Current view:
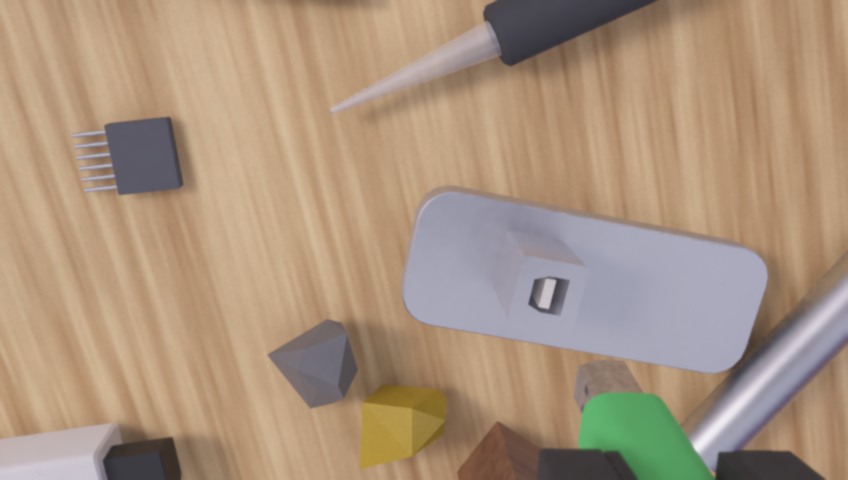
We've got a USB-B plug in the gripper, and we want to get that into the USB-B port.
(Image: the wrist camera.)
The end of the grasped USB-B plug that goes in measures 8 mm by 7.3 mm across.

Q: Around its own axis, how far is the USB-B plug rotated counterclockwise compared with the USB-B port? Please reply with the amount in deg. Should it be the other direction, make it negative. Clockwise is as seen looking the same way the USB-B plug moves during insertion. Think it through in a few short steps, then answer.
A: Across its tip, its midline runs from (575, 380) to (619, 381)
Matched to the USB-B port, that would run from (575, 377) to (618, 384)
So it's rolled about 9° counterclockwise
Answer: +9
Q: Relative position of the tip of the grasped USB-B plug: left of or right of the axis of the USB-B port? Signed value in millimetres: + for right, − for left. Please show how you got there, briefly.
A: Tip at (597, 381), USB-B port at (548, 295)
Gap along the axis ≈ 40.7 mm
Pushed straight in, it lands at (543, 297)
Its miss has a component of 4.3 px left
Scale that way ≈ 4.7 px/mm
Offset = 4.3 / 4.7 = 0.9 mm
Answer: -0.9
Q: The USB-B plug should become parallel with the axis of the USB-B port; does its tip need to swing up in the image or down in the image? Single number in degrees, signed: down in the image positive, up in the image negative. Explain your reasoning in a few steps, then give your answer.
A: Tip at (597, 381)
20 mm back along its center line: (639, 457)
If it were straight, that would be at (637, 444)
The difference has a component of 13.7 px down in the image
At about 6.56 px/mm, that's 13.7 / 6.56 = 2.1 mm
Its back end leans asin(2.1 / 20) = 6° that way, so its tip points up in the image
Answer: +6
